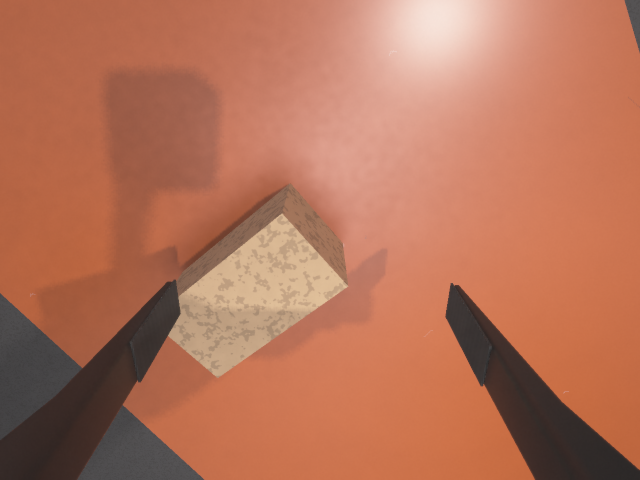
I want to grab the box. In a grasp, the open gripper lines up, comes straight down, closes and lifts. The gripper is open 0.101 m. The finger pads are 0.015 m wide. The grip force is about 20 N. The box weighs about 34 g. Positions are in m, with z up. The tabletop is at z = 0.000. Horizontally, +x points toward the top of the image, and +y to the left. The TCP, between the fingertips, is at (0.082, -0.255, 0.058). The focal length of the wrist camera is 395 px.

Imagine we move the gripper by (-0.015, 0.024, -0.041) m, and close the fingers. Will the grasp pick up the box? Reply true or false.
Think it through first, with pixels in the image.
Open fingertips: (162, 279) and (369, 281)
Their height above the table: 0.017 m
Way in: clear.
The fingers overlap it by 0.028 m from their tips.
Width at the pads: 0.075 m
Once gripped, the pads press on it about 10° from head-on.
Weight: about 34 g
Center of mass: (255, 278), 0.006 m horizontally from the middle of where it's gripped
The pads can hold that.
Answer: true

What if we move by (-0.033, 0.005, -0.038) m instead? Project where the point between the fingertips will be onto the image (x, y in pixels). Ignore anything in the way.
(304, 315)

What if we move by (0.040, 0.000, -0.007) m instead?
(313, 188)

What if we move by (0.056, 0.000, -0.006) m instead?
(312, 142)

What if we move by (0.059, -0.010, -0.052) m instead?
(336, 119)
